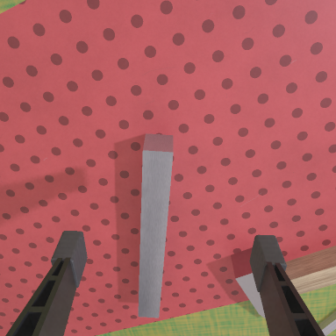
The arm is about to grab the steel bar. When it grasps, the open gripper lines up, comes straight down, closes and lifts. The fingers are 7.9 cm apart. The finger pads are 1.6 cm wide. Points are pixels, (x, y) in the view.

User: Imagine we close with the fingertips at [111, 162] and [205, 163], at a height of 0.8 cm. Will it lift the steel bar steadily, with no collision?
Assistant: No.
